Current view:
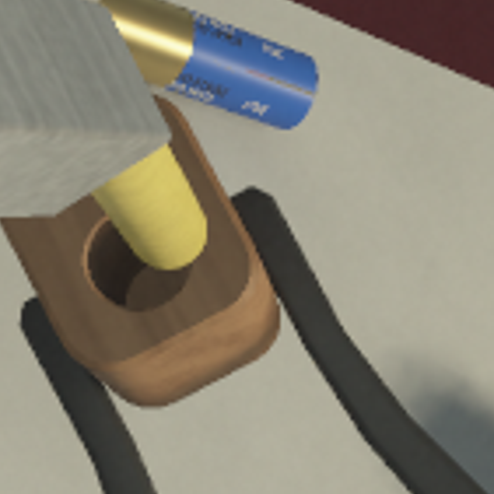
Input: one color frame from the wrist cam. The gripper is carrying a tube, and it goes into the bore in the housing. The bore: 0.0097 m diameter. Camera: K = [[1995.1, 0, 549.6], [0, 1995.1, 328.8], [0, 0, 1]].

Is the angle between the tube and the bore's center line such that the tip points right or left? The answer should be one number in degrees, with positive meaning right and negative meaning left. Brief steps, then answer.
Tip at (167, 230)
10 mm back along its center line: (152, 205)
If it were straight, that would be at (152, 205)
The difference has a component of 0.0 px right
At about 11.63 px/mm, that's 0.0 / 11.63 = 0.0 mm
Its tail end leans asin(0.0 / 10) = 0° that way
=> 0
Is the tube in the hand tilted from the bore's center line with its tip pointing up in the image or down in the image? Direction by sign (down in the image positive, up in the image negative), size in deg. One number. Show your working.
Tip at (167, 230)
10 mm back along its center line: (152, 205)
If it were straight, that would be at (152, 205)
The difference has a component of 0.0 px down in the image
At about 11.24 px/mm, that's 0.0 / 11.24 = 0.0 mm
Its tail end leans asin(0.0 / 10) = 0° that way
=> 0
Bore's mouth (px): (138, 257)
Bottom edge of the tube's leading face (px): (166, 269)
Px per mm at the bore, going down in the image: 10.3
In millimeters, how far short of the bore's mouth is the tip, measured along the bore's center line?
Unclear from nearly end-on: about 0 to 19 mm. A look from the side would help.
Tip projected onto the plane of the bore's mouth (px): (179, 249)
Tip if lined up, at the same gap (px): (125, 239)
